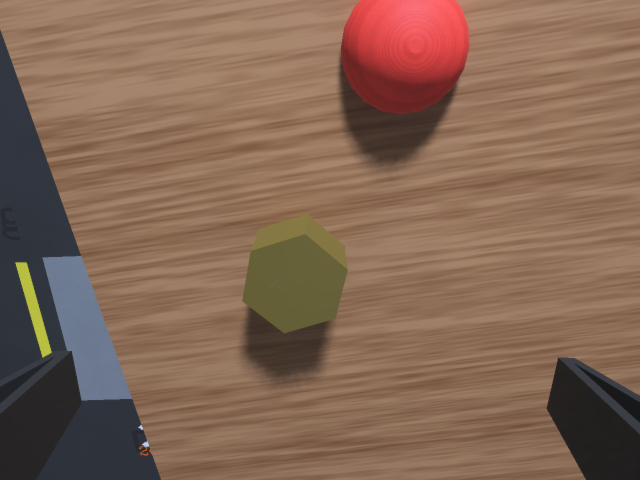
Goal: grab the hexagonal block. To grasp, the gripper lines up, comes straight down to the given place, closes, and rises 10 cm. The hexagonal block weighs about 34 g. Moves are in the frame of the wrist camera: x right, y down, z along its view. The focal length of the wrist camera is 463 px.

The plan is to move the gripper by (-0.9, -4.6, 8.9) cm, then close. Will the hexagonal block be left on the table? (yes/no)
yes
